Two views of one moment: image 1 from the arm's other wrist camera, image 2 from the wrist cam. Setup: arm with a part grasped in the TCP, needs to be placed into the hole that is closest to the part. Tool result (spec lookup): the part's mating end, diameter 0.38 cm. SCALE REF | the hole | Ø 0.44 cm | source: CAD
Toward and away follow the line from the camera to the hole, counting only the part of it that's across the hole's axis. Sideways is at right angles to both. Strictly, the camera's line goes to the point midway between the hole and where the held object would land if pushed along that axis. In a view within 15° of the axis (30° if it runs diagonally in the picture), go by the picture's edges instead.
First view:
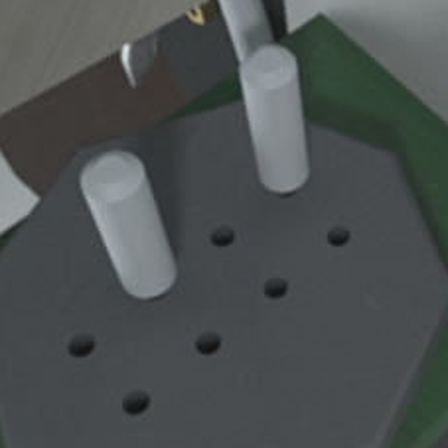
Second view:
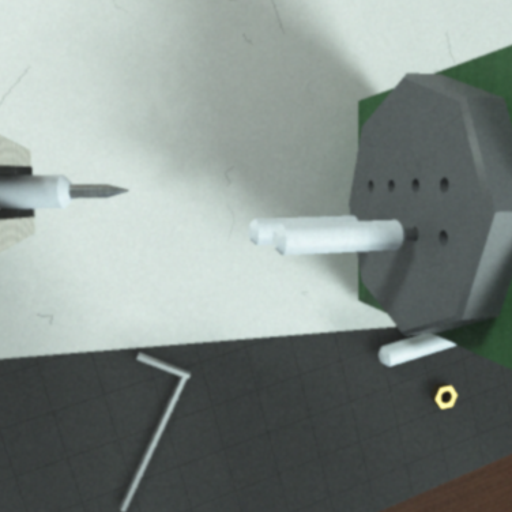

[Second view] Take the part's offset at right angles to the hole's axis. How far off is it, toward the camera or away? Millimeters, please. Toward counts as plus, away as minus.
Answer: -1.2 mm
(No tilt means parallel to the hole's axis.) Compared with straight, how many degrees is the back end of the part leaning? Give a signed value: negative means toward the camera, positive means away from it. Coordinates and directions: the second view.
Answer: +14°
